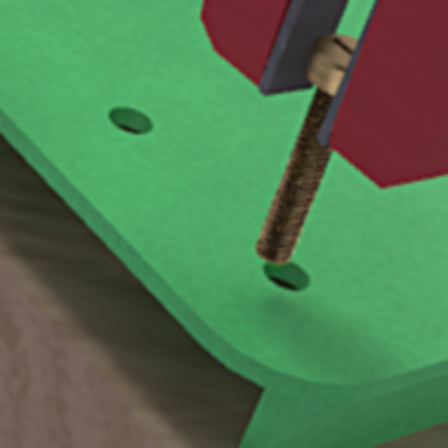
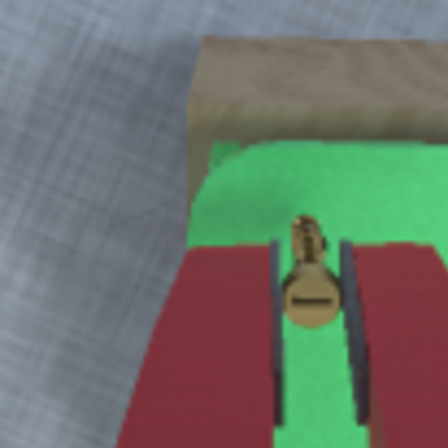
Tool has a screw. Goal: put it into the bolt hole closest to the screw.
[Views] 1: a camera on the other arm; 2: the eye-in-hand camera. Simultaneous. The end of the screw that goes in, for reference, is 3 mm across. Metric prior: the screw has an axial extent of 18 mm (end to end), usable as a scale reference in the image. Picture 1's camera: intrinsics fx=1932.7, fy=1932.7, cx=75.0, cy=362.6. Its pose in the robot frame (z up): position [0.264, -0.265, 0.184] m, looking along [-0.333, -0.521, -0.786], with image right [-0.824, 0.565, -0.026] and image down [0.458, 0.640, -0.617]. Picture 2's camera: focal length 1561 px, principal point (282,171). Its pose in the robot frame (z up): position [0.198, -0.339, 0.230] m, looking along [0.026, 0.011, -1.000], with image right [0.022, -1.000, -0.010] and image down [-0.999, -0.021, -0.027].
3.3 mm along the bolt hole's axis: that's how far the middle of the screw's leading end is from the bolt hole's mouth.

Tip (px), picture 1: (272,254)
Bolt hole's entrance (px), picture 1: (286,274)
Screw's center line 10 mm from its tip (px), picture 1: (313,147)
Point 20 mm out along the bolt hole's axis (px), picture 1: (377,66)
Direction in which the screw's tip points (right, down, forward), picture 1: [-0.25, 0.76, 0.60]
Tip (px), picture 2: (305,227)
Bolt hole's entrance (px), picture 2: (309,247)
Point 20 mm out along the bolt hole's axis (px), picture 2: (309,329)
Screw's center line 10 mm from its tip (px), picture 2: (308,265)
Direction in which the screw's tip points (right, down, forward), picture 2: [-0.02, -0.33, 0.94]
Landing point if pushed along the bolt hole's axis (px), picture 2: (305,215)
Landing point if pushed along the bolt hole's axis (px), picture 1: (258,287)
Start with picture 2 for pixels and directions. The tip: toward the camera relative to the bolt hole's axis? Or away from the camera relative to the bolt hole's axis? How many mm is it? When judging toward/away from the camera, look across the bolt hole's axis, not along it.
Toward, 4 mm
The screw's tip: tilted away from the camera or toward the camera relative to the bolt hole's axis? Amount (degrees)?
0°
